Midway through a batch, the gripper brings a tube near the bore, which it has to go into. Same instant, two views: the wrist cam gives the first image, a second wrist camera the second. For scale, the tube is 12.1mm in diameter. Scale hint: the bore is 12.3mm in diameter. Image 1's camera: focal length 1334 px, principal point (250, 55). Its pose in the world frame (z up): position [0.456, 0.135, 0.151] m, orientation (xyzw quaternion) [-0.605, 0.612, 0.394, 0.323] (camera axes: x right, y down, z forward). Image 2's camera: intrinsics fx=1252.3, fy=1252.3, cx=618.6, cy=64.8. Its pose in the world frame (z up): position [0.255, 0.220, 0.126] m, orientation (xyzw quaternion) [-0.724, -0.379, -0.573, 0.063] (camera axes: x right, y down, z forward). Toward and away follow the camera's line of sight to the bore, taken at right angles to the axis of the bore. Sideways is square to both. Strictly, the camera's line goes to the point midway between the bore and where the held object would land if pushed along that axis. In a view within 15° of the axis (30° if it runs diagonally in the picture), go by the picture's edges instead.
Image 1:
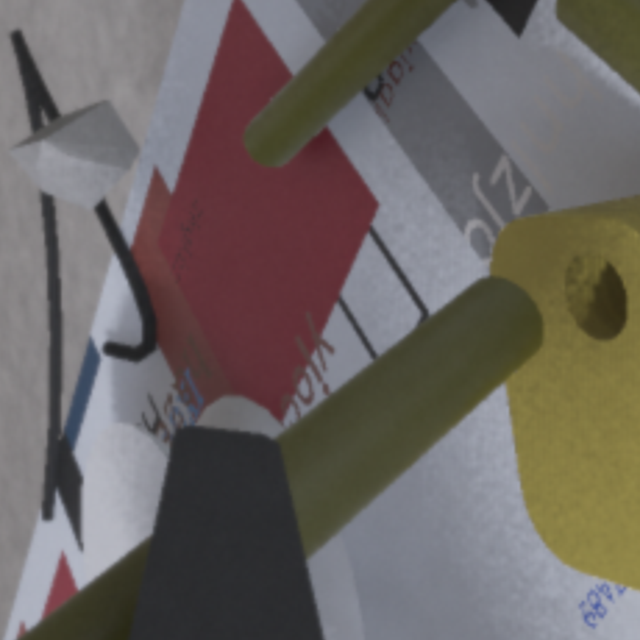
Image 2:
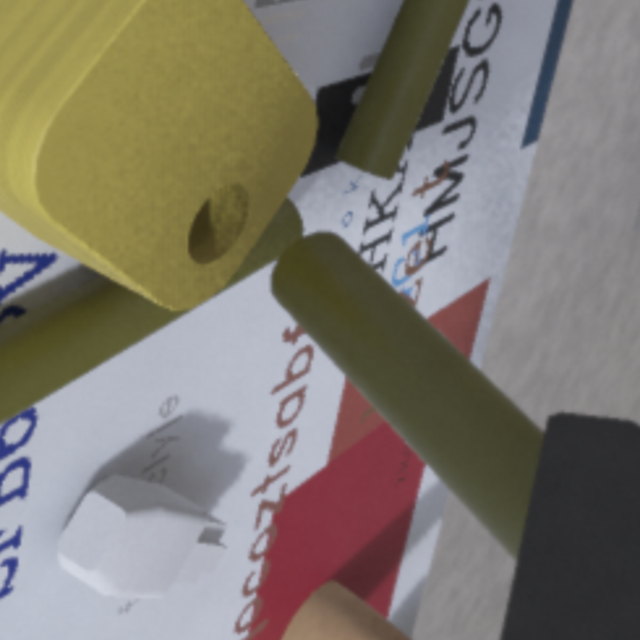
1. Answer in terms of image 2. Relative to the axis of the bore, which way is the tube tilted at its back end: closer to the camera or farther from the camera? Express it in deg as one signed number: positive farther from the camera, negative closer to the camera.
-17
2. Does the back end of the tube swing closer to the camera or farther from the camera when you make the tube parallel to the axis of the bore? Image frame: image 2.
Farther
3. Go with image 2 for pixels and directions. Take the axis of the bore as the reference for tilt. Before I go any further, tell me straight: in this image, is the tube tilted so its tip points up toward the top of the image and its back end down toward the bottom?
Yes
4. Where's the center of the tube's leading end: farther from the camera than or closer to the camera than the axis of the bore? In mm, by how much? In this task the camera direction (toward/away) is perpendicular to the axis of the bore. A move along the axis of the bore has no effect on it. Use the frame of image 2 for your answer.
0.0 mm
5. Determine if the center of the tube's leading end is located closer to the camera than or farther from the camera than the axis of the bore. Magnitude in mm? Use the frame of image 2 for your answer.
0.0 mm
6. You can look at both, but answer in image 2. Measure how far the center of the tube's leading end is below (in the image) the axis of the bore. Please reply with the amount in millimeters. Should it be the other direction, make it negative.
0.0
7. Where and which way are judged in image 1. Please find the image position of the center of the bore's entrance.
(595, 296)
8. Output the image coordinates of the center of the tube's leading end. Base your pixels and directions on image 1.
(503, 318)
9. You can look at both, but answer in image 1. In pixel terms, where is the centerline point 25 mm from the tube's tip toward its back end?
(394, 409)
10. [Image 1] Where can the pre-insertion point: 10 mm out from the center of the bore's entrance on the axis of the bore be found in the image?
(539, 309)
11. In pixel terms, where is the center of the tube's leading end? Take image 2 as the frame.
(310, 269)
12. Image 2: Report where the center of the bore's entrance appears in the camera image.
(219, 224)
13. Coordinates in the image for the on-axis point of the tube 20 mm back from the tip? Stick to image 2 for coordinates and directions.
(388, 350)
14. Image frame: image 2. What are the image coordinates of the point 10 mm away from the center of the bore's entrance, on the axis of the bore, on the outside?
(274, 251)
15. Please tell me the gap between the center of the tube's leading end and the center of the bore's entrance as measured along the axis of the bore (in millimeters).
16.2
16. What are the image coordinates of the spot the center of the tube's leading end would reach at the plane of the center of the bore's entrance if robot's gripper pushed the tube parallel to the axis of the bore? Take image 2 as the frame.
(219, 224)
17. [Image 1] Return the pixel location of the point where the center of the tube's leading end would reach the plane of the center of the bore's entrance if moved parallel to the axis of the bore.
(595, 296)
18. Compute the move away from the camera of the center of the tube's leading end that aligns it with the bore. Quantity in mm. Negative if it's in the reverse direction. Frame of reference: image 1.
0.0
